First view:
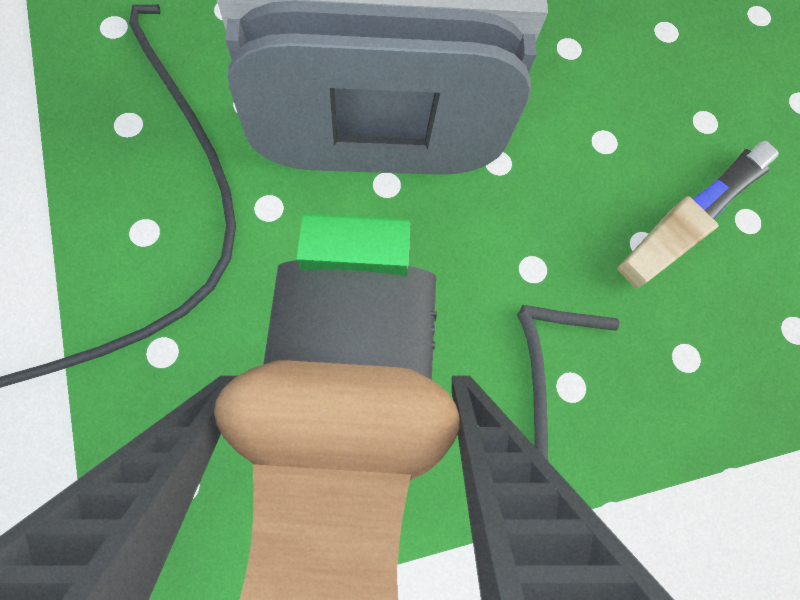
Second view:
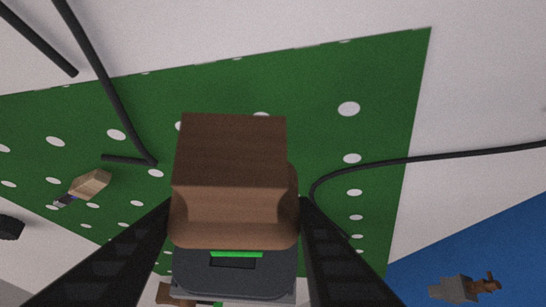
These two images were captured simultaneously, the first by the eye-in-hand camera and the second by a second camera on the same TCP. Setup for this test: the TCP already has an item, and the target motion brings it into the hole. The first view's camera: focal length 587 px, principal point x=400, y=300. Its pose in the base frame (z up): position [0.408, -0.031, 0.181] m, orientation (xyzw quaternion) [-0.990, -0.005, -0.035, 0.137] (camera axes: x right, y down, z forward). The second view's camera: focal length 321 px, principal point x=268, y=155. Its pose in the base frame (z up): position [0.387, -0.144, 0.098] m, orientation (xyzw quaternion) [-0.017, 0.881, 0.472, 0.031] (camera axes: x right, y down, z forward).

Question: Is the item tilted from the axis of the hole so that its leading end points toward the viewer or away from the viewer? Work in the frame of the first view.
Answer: Away
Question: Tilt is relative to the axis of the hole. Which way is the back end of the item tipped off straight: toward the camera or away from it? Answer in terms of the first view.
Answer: The back end is tipped toward the camera.
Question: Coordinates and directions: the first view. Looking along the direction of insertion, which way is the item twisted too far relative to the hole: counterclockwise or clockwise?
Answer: counterclockwise
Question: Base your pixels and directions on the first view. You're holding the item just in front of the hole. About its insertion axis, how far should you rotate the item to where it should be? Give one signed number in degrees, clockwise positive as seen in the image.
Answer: +4.0°
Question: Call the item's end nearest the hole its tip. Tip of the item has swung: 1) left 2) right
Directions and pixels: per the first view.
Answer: 2
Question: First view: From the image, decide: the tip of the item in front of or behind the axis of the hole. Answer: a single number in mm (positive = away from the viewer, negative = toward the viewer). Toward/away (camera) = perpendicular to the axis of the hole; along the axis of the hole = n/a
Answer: -5.6
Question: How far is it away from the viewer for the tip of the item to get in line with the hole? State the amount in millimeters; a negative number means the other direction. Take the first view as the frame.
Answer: 5.6
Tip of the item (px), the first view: x=360, y=239
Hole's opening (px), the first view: x=383, y=121
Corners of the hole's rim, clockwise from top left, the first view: x=333, y=90, x=436, y=94, x=424, y=148, x=336, y=144
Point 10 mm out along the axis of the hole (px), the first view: x=382, y=152
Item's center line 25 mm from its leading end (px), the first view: x=351, y=330
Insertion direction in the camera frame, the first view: [0.00, -0.96, 0.27]
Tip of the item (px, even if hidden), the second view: x=238, y=232
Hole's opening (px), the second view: x=234, y=244
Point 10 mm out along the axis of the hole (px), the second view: x=233, y=239
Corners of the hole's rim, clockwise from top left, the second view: x=217, y=223, x=257, y=226, x=253, y=267, x=210, y=264
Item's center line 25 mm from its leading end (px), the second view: x=237, y=218
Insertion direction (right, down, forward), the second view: [0.00, 0.55, 0.83]
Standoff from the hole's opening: 38.8 mm
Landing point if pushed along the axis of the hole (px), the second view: x=242, y=253
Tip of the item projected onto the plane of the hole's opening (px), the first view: x=362, y=109
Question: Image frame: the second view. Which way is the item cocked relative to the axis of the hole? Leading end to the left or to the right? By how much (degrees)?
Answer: Left, 2.1 degrees
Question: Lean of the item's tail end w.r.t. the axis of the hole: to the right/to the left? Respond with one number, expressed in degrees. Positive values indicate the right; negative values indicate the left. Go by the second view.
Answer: 2.1
